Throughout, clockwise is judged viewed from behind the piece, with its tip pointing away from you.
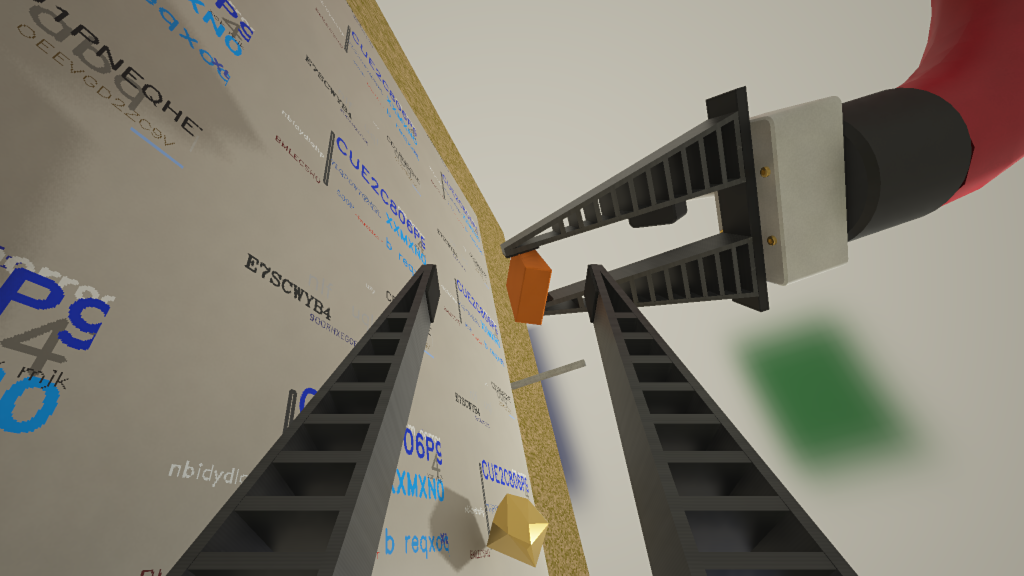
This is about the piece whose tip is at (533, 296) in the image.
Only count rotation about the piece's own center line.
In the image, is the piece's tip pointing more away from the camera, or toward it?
toward
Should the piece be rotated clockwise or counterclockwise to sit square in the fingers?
clockwise
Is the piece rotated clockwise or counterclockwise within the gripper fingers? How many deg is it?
25° counterclockwise
